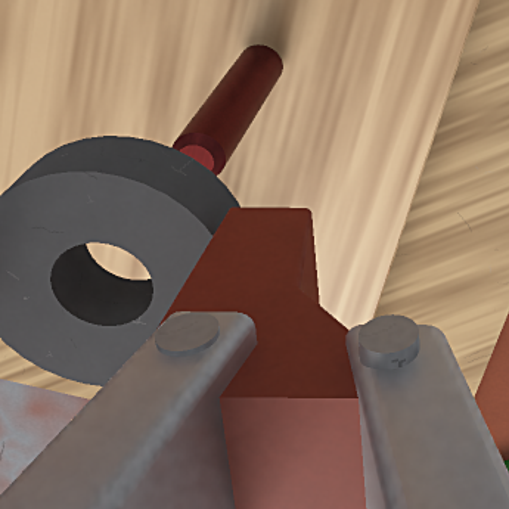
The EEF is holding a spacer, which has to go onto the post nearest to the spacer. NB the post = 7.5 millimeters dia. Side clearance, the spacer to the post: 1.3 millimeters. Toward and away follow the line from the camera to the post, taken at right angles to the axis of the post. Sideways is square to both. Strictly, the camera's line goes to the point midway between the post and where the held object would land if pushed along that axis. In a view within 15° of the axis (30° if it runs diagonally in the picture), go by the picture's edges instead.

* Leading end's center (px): x=132, y=241
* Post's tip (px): x=195, y=161
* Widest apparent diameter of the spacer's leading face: 249 px
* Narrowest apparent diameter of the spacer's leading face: 197 px
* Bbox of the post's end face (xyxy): [177, 145, 213, 176]
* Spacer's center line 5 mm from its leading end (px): x=114, y=267
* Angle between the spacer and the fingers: 2°
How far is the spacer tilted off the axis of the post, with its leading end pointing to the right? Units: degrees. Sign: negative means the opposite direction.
0
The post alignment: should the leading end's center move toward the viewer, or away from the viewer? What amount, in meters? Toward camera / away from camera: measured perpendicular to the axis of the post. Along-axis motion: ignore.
Away, 0.004 m
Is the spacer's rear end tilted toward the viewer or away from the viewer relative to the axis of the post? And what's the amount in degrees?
Toward, 2°
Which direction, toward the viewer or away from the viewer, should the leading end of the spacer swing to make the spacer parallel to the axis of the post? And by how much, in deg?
Toward, 2°
